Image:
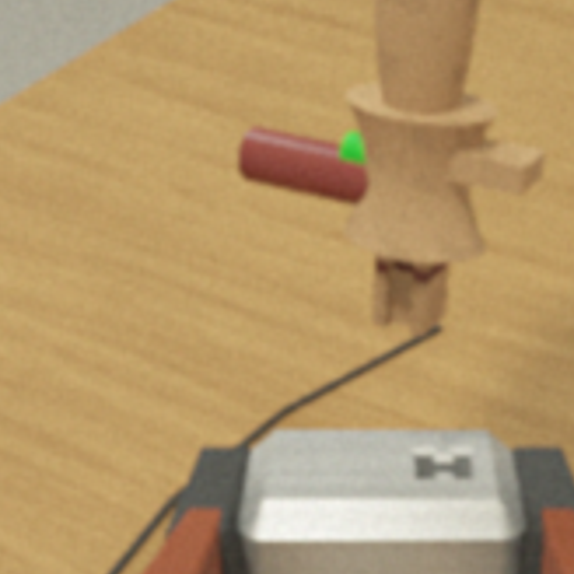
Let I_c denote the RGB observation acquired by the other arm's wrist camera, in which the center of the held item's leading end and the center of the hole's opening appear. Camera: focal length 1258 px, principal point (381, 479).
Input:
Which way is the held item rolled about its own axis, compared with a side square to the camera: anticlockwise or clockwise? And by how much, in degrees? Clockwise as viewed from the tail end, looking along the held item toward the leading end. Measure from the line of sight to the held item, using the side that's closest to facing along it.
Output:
Can't tell exactly from this view: probably between 48° clockwise and 18° clockwise. I'd look again from closer, or from another side.
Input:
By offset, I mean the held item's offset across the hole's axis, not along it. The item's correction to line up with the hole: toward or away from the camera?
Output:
Away
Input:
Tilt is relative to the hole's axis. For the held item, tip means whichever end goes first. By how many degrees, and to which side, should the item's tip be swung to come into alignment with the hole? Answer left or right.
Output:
2 degrees, right
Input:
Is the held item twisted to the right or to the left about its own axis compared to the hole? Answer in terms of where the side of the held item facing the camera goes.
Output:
left
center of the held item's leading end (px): (409, 320)
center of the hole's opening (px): (444, 464)
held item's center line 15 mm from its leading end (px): (418, 148)
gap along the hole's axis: 15 mm
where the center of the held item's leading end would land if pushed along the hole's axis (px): (407, 472)
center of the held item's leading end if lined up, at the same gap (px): (448, 313)
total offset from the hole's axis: 4 mm
